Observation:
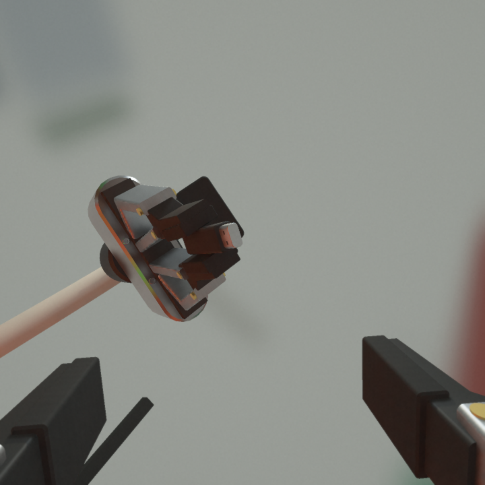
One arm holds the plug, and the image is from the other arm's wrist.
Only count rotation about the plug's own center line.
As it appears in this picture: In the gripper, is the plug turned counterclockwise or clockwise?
Clockwise

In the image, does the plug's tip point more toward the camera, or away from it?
Toward

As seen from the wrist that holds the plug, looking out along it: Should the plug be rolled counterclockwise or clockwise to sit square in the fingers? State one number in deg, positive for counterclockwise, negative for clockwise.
-13

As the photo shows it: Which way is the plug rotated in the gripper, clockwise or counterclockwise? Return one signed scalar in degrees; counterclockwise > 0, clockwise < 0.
-13

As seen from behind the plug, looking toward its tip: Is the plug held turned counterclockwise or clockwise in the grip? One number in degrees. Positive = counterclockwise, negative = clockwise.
13
